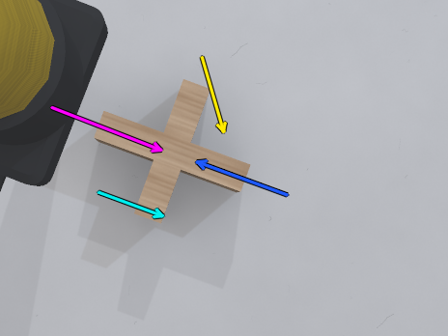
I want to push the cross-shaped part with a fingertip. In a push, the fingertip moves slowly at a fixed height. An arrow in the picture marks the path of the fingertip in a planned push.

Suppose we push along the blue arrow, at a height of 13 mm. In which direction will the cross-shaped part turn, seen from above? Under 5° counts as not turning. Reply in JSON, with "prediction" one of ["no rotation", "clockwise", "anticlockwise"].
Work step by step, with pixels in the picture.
The push goes from (286, 194) to (197, 162).
In the picture, it goes mostly left.
The center of mass is at (172, 152).
The push's line passes through the center of mass.
Pushing left, through the center of mass, slides it with almost no turn.
Answer: {"prediction": "no rotation"}
